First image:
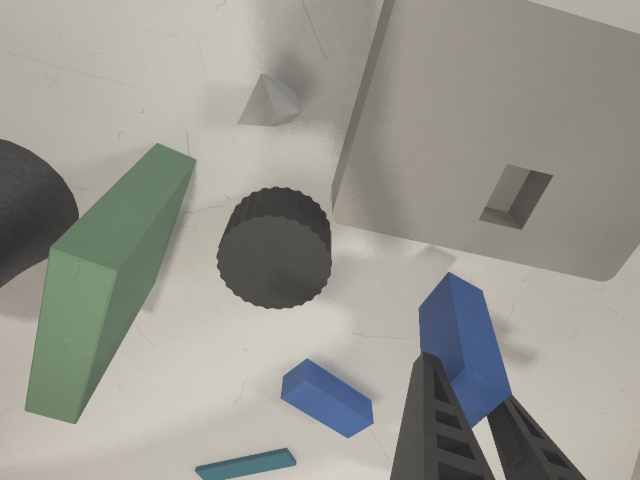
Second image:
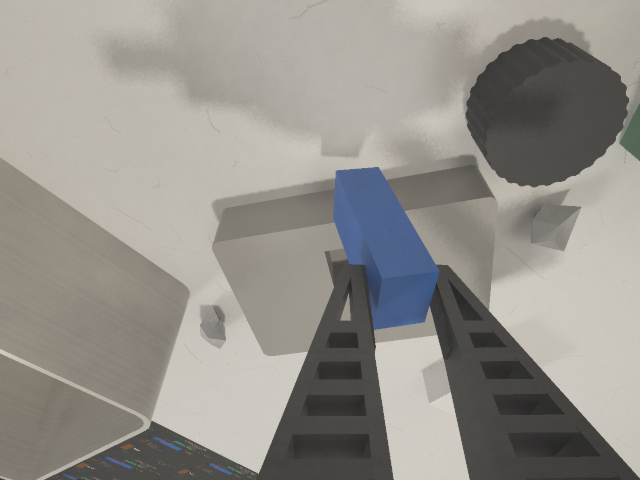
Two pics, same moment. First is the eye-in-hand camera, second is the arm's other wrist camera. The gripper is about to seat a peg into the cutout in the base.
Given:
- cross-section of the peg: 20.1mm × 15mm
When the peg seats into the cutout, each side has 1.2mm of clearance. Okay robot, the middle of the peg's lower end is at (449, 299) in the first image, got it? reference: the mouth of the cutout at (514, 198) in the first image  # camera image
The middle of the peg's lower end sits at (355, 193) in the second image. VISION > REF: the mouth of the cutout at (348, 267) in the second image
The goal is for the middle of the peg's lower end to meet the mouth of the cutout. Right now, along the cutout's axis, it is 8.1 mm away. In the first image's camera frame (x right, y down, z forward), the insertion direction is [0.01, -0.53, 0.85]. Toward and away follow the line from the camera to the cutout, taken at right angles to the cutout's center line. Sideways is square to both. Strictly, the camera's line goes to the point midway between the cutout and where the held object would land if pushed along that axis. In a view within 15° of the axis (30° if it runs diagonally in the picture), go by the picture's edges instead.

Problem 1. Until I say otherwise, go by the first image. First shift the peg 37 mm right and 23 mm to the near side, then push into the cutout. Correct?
Not yet. Tilt the peg's back end 5 degrees right and 10 degrees to the far side, pivoting on its tip. Turn it 13 degrees counterclockwise, as seen from its back end. Then make that move, and slide it straight in.
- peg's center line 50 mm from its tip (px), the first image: (465, 399)
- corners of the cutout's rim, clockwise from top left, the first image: (507, 163), (553, 175), (521, 230), (478, 220)
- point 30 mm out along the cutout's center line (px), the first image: (553, 244)
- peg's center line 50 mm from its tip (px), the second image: (403, 299)
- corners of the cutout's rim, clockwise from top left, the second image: (324, 251), (365, 244), (371, 282), (333, 287)
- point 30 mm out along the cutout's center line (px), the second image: (353, 322)
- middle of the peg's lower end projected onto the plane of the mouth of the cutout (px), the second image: (353, 181)
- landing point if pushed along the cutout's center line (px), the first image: (444, 286)
